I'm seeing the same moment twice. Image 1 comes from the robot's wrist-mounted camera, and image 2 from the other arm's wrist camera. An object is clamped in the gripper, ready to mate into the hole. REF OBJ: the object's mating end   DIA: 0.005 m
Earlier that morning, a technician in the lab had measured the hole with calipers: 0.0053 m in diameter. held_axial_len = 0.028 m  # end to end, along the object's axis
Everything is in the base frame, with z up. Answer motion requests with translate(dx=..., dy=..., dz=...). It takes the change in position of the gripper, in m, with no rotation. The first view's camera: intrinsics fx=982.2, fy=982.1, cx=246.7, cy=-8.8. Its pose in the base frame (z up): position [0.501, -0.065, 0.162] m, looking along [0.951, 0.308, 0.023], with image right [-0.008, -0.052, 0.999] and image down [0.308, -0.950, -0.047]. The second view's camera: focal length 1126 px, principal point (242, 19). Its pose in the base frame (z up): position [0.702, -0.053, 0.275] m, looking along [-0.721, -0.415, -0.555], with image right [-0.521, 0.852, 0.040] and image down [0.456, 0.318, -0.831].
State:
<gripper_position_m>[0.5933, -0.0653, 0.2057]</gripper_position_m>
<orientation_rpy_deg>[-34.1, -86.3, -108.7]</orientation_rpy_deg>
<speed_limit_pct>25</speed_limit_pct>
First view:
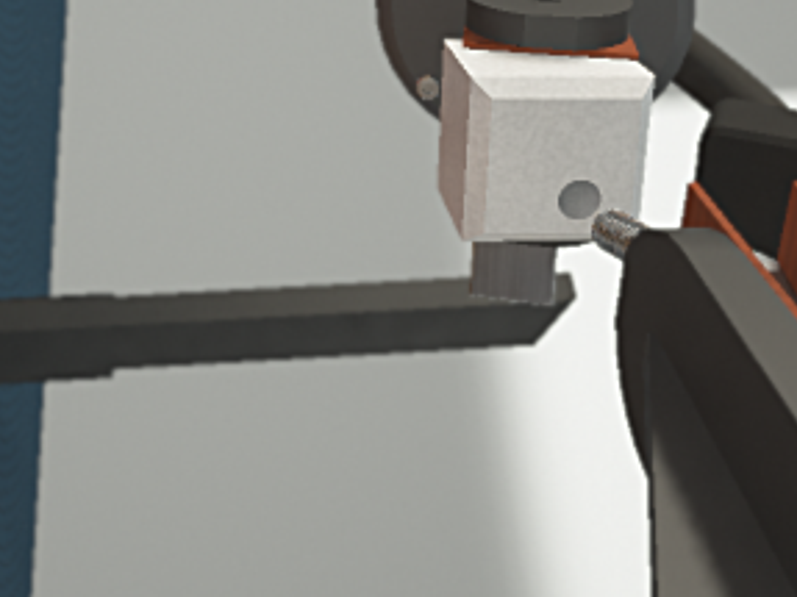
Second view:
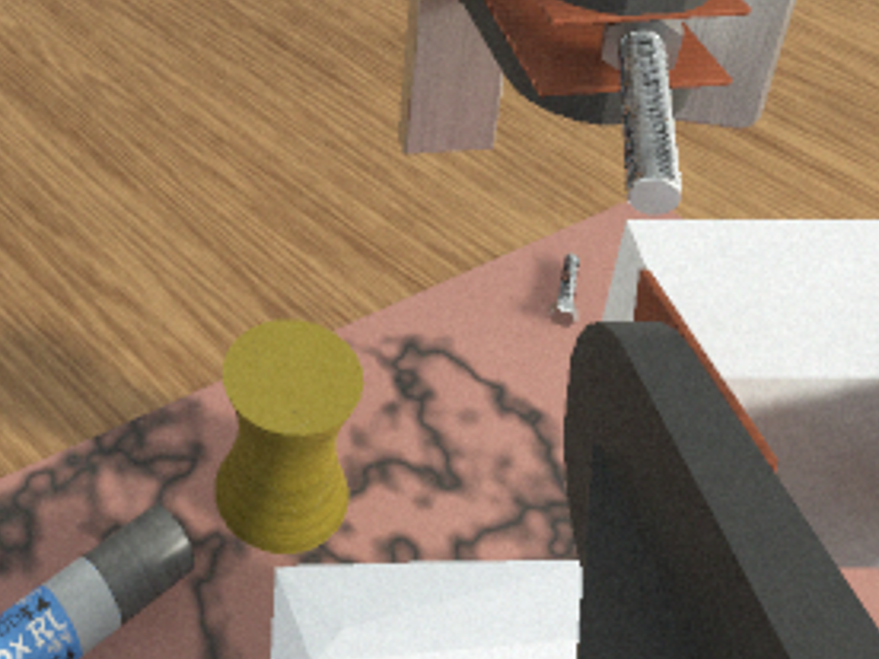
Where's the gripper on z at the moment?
0.2057 m
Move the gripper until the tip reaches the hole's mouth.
translate(dx=0.0094, dy=0.0043, dz=0.0002)
